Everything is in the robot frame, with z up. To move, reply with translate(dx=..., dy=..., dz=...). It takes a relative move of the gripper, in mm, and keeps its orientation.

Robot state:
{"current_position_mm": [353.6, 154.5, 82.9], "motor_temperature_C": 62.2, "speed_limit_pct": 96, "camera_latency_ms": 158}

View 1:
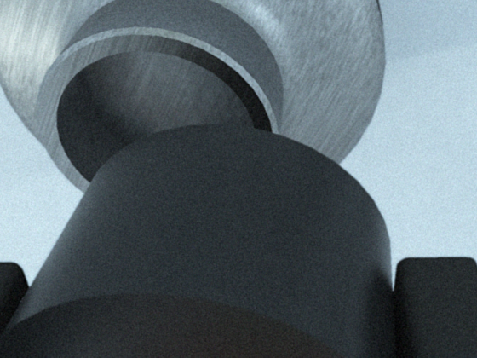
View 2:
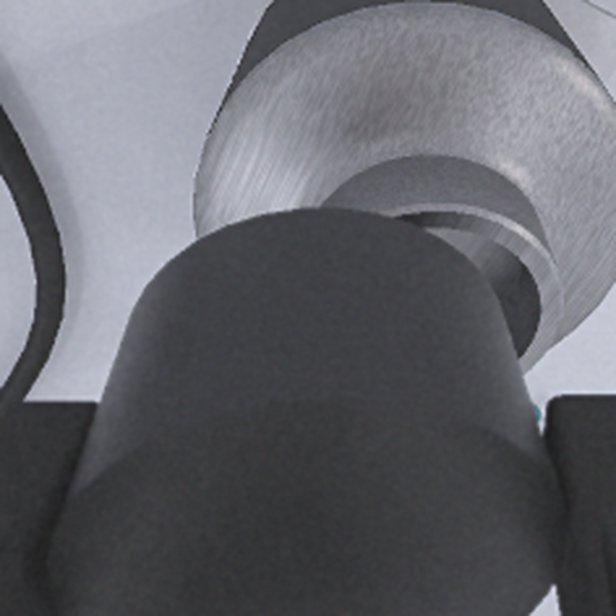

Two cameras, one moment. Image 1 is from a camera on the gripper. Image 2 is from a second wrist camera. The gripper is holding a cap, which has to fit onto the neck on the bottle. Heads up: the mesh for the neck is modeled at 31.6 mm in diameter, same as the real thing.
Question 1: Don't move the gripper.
translate(dx=0.0, dy=0.0, dz=0.0)
